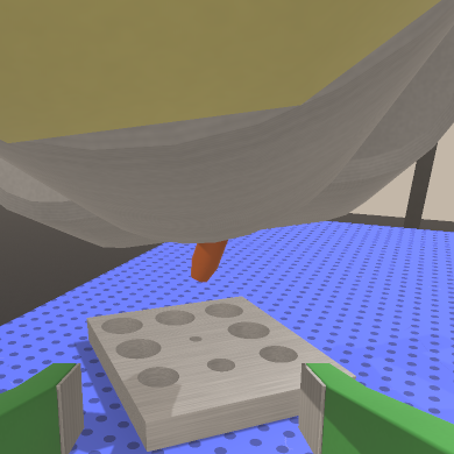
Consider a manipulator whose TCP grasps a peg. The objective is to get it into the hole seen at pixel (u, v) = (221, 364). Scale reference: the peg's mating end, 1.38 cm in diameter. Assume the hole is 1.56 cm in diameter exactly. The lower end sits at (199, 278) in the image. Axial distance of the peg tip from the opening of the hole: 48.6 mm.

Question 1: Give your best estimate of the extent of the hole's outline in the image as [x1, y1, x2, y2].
[206, 358, 235, 371]

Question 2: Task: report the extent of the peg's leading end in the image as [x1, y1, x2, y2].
[190, 274, 207, 282]

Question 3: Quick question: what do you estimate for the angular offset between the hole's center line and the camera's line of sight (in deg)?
62°

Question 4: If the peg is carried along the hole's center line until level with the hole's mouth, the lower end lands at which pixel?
(198, 363)

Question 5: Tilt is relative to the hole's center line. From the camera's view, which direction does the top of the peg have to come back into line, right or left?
Left

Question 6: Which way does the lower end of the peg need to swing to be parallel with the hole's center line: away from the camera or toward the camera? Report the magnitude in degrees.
toward, 2°
